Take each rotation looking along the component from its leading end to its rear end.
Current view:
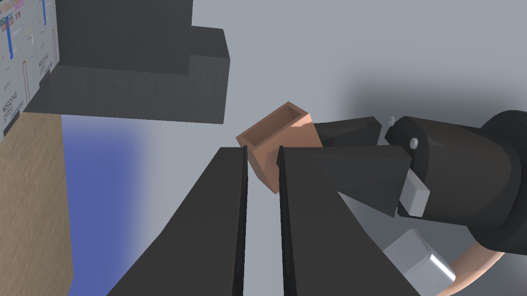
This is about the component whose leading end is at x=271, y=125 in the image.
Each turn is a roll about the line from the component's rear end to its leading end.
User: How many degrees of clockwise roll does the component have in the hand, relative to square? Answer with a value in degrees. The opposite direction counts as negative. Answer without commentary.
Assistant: -22
